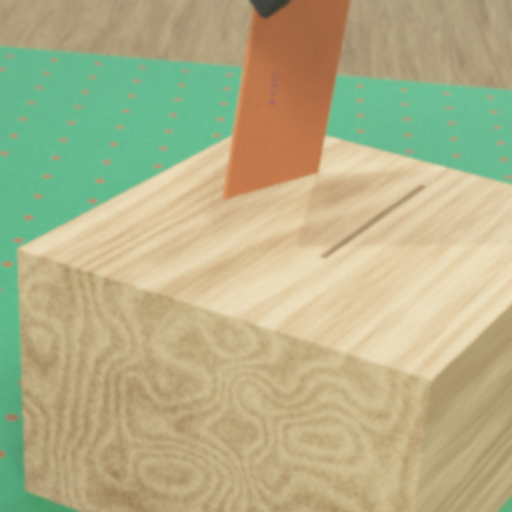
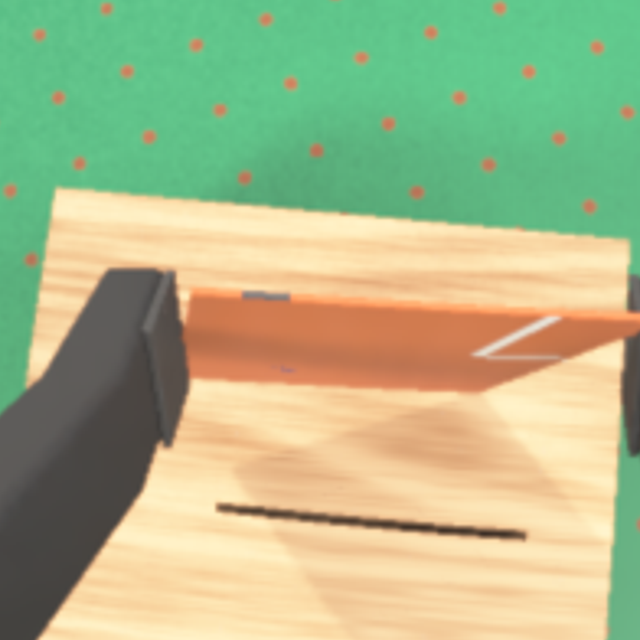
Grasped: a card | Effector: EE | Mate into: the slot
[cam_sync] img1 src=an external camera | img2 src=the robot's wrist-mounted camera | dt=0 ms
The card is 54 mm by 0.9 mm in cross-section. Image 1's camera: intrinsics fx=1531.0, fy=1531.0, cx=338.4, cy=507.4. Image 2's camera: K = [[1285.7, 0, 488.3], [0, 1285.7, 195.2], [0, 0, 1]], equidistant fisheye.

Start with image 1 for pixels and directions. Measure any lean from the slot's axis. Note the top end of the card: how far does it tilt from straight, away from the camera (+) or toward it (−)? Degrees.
10°

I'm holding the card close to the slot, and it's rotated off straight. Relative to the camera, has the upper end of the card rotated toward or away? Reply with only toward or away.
away

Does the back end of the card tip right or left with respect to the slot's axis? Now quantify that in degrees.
right, 6 degrees

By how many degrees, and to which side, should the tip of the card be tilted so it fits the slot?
6° to the right

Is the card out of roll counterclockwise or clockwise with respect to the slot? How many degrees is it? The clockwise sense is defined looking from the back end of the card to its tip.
counterclockwise, 4 degrees

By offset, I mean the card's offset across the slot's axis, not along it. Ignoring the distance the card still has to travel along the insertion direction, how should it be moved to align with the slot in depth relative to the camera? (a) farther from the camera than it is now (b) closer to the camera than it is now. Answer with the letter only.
b
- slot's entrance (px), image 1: x=375, y=219
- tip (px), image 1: x=273, y=185
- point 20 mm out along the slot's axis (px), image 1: x=384, y=138
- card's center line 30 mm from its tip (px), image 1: x=295, y=56
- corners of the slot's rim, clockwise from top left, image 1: x=318, y=256, x=419, y=185, x=426, y=187, x=326, y=258
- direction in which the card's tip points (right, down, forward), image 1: [-0.19, 0.90, 0.39]
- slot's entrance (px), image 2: x=370, y=523
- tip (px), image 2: x=328, y=384
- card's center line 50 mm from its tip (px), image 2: x=380, y=347
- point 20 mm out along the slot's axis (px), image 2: x=366, y=519
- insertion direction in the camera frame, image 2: [-0.06, 0.28, 0.96]
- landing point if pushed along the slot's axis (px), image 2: x=330, y=388
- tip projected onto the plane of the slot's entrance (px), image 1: x=271, y=207

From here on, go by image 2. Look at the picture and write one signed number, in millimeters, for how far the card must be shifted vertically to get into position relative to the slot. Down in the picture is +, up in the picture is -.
+23.9 mm
